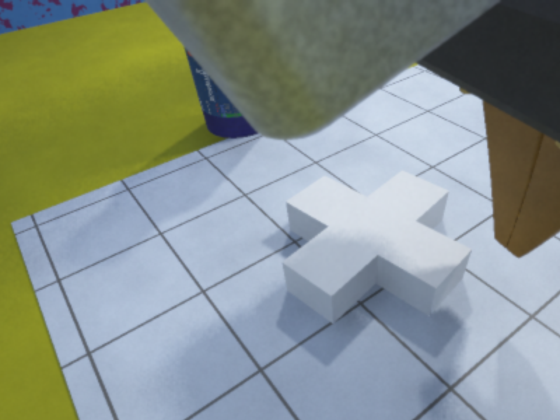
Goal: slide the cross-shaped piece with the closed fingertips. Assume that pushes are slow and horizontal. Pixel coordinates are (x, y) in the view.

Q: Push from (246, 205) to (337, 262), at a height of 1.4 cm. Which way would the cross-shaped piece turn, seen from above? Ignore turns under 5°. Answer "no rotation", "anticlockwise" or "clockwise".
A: anticlockwise
